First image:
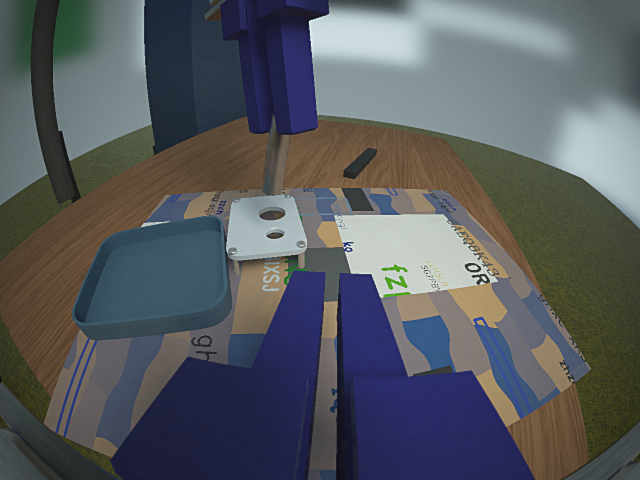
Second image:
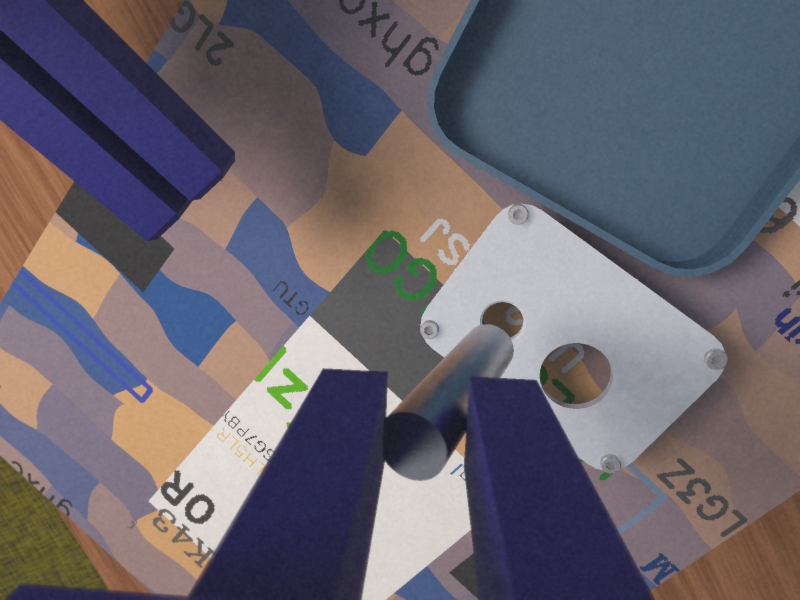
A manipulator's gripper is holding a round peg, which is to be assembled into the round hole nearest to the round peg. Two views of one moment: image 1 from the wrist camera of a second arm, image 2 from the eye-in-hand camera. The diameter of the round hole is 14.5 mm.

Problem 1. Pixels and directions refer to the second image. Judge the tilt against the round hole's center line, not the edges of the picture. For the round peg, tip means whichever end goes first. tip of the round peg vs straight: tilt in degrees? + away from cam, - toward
-2°

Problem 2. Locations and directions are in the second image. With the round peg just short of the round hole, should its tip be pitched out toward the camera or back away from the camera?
Back away from the camera

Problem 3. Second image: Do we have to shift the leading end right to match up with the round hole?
Yes

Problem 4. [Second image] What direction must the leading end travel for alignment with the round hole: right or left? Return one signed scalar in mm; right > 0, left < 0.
3.7

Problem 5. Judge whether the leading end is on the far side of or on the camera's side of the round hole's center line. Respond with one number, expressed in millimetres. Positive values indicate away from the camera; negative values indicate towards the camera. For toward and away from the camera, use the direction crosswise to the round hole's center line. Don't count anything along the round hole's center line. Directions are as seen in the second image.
-3.5

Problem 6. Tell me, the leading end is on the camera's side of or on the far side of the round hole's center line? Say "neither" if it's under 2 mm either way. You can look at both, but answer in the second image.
Camera's side

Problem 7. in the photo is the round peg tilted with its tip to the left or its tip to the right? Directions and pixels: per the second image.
right
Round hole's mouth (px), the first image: [274, 233]
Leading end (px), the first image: [271, 189]
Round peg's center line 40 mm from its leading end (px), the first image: [279, 137]
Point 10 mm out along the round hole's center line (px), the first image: [274, 222]
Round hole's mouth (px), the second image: [502, 322]
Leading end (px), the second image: [488, 348]
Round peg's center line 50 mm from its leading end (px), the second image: [422, 432]
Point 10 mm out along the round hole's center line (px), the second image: [502, 330]
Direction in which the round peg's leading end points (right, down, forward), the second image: [0.41, -0.25, 0.88]
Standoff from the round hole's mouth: 40.2 mm
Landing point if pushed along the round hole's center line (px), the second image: [492, 312]
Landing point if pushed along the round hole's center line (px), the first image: [274, 236]

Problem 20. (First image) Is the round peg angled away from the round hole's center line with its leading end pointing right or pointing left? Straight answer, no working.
Left

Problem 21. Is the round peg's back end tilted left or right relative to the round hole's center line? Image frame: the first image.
Right

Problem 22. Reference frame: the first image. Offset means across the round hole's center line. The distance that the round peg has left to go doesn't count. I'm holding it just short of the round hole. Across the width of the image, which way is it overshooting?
To the left.

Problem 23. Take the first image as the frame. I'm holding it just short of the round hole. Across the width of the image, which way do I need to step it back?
To the right.
